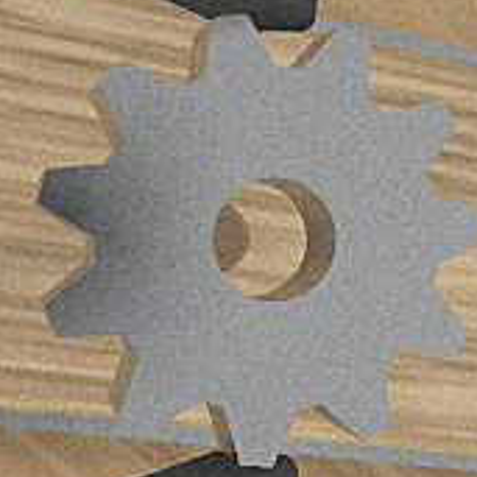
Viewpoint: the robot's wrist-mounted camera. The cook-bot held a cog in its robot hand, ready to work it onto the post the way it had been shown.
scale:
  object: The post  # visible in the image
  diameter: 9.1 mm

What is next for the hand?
It's lined up and straight, so push it straight on.
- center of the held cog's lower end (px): (250, 238)
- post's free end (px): (212, 237)
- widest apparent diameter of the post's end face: 65 px
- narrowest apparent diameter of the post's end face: 64 px
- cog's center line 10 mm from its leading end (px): (270, 239)
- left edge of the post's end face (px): (179, 237)
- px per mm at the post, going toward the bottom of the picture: 8.4
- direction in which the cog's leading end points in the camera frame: [-0.37, 0.00, 0.93]
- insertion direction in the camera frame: [-0.37, 0.00, 0.93]

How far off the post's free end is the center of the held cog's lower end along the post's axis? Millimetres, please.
Can't tell exactly from nearly end-on: roughly 12 to 29 mm. A look from the side would settle it.
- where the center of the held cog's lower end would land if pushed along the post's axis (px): (209, 237)
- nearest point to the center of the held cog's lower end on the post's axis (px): (254, 238)
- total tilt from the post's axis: 0 degrees
